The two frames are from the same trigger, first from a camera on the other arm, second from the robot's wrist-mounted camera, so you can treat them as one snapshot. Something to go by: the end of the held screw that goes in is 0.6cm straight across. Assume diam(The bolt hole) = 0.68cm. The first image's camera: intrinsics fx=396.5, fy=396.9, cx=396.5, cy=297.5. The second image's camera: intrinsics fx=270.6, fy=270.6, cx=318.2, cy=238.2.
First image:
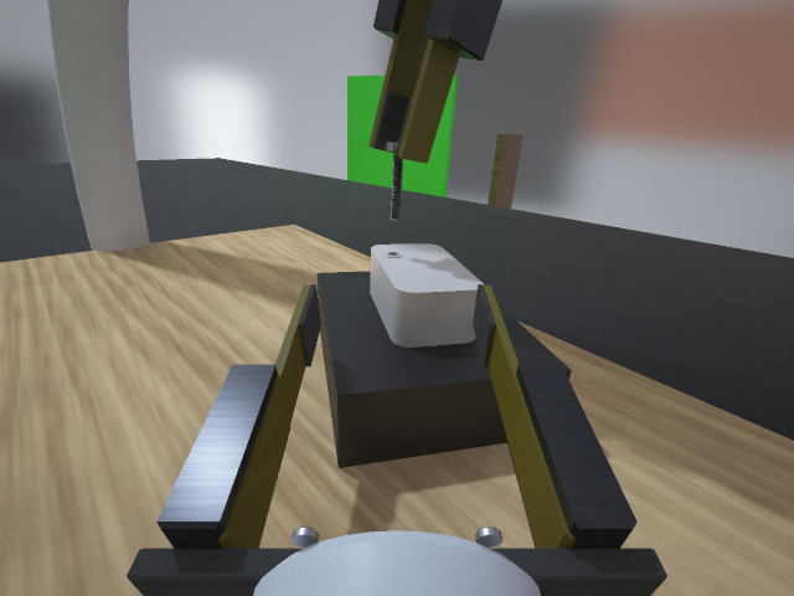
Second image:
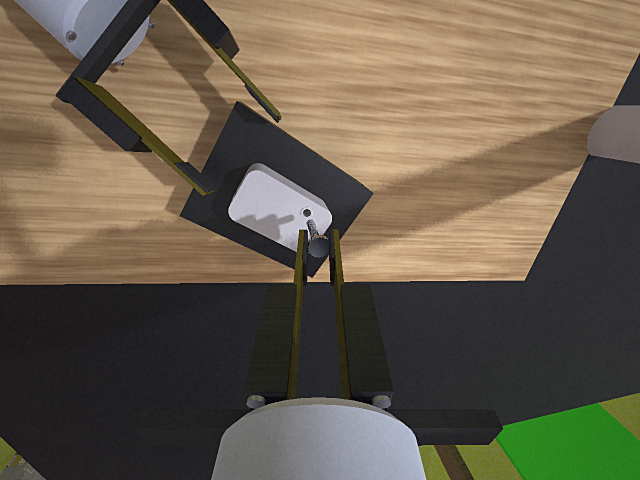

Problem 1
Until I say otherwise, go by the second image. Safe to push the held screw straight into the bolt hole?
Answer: Yes. It's lined up and straight, so guide it straight in.
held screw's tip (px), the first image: (395, 219)
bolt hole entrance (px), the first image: (393, 253)
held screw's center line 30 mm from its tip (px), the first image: (398, 162)
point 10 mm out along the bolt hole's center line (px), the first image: (394, 237)
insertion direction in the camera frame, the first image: [-0.05, 0.91, 0.40]
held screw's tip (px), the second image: (310, 222)
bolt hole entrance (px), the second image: (306, 213)
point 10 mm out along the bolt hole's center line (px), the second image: (308, 217)
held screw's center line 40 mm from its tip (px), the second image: (319, 247)
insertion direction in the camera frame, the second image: [-0.17, -0.43, 0.89]
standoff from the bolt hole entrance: 2.02 cm
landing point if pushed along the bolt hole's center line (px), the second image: (306, 213)
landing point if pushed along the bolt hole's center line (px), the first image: (393, 253)
